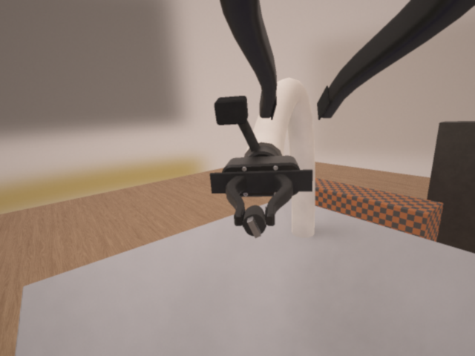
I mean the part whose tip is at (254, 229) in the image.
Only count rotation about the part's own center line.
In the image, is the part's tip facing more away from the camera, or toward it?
Toward

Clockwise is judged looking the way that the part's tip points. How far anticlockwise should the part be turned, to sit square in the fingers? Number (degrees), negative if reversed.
23
